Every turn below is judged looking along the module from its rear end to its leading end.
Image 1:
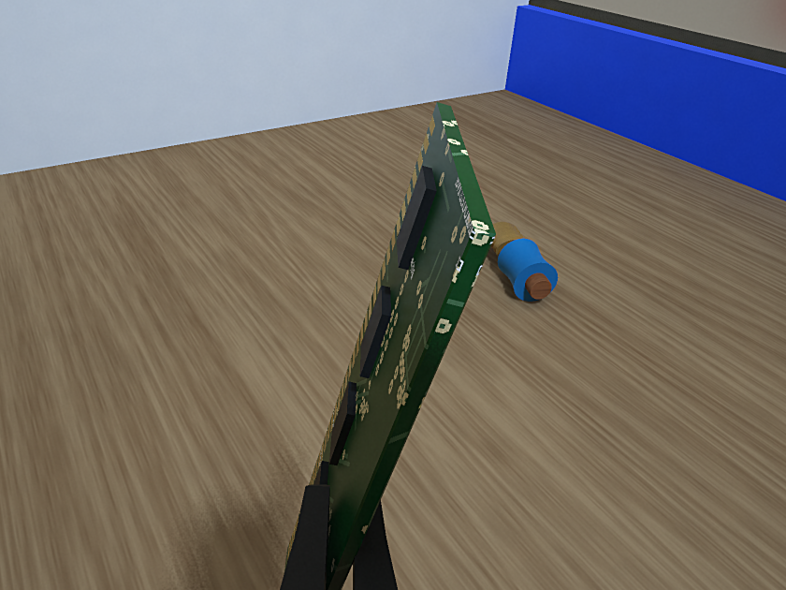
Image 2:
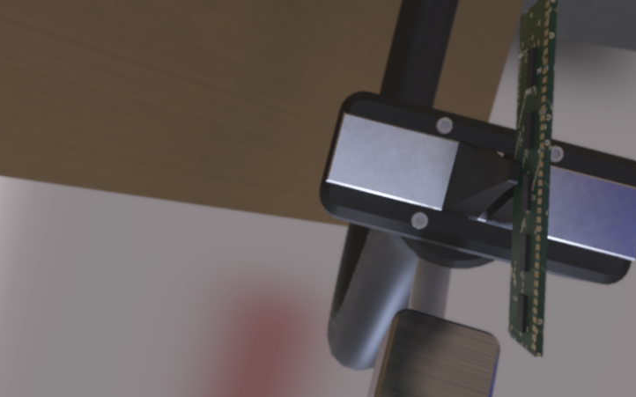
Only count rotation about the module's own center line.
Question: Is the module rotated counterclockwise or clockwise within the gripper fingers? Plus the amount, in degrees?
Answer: Clockwise, 13 deg
